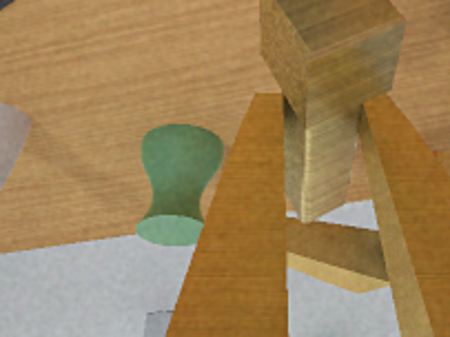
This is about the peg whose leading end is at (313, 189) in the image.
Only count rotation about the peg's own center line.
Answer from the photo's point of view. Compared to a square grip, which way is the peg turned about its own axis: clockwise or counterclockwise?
counterclockwise
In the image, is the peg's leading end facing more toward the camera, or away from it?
away
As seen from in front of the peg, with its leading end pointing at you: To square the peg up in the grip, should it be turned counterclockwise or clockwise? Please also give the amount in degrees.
counterclockwise, 27°
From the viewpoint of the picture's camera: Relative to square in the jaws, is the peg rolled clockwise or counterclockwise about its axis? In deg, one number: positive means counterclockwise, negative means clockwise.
27
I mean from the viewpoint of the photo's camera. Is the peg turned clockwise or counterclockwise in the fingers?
counterclockwise
